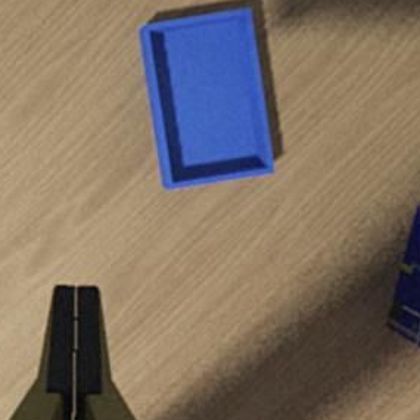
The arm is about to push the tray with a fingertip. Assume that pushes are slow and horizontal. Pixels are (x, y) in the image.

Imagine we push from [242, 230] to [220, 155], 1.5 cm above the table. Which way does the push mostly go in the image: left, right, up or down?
up

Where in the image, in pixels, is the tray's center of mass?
[203, 100]

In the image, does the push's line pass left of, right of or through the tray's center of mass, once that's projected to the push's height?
Through it

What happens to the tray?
It slides along with almost no turn.
